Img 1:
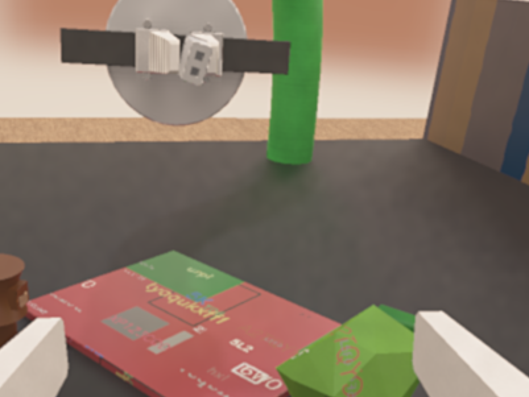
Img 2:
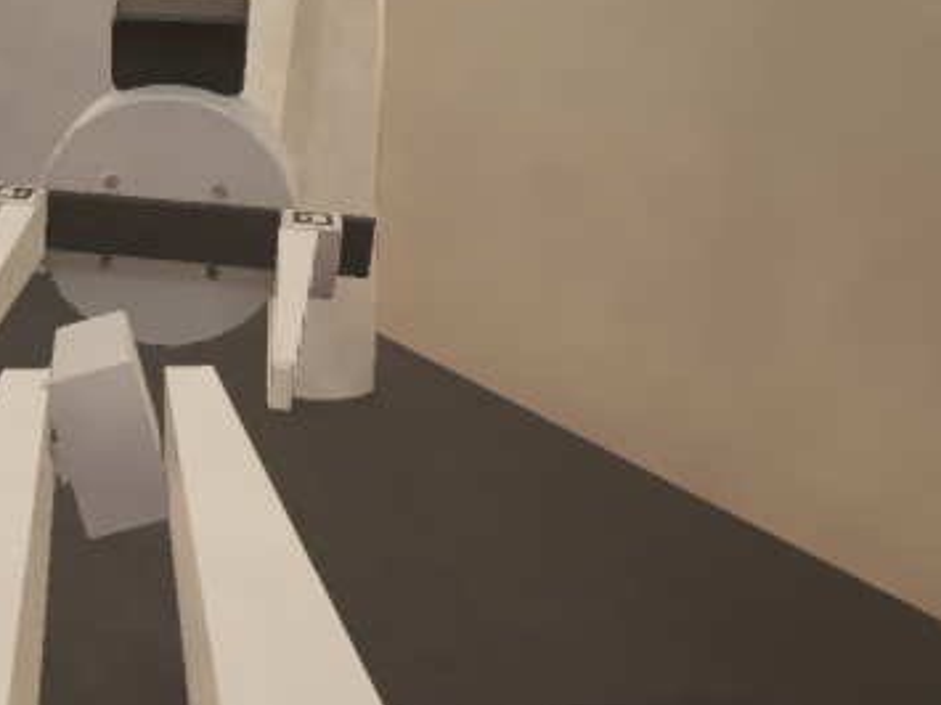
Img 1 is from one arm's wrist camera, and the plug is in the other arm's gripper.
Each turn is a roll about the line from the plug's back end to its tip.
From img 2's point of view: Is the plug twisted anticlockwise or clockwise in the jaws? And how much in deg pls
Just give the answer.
anticlockwise, 14.9 degrees
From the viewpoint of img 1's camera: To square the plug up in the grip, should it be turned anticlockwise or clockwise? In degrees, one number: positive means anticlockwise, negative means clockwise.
+14.9
